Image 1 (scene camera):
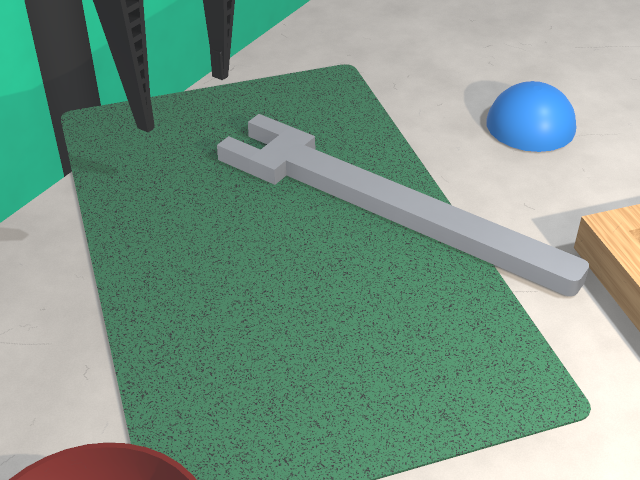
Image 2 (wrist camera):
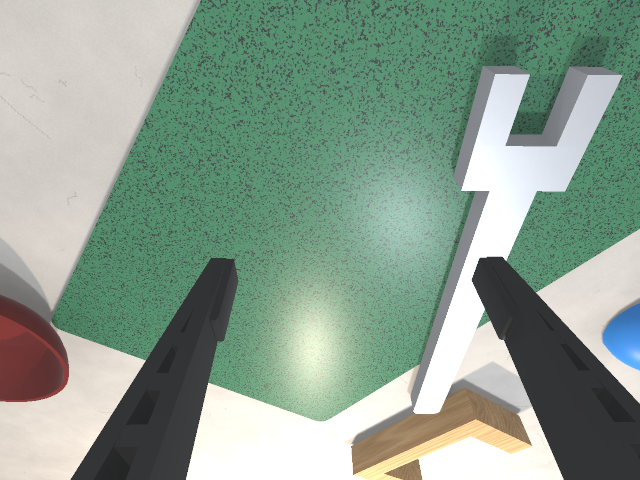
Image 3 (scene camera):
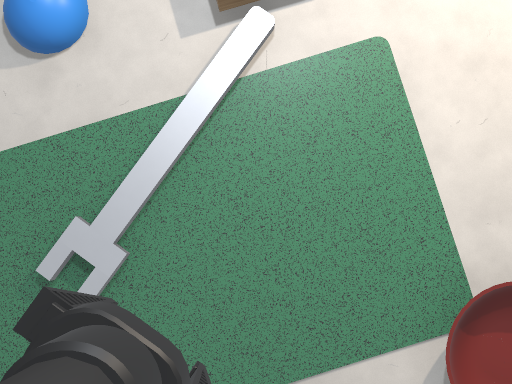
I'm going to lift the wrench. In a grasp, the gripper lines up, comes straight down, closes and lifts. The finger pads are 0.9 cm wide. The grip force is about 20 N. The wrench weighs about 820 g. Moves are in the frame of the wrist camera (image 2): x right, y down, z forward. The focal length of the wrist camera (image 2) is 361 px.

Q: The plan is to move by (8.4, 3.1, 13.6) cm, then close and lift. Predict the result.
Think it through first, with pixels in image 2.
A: Open fingertips: (413, 299) and (514, 299)
Their height above the table: 0.9 cm
Way in: clear.
The fingers overlap it by 0.5 cm from their tips.
Width at the pads: 2.3 cm
Once gripped, the pads press on it head-on.
Weight: about 820 g
Center of mass: (469, 285), 1.1 cm horizontally from the middle of where it's gripped
The pads can hold that.
Answer: It's held firmly, and lifts cleanly.

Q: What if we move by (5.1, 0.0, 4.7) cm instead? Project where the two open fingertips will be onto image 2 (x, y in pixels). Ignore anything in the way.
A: (389, 260) and (551, 259)

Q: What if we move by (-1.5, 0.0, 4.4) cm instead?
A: (224, 259) and (389, 259)

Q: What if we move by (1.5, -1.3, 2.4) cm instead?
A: (296, 224) and (488, 223)

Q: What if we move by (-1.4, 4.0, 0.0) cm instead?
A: (185, 414) and (423, 412)
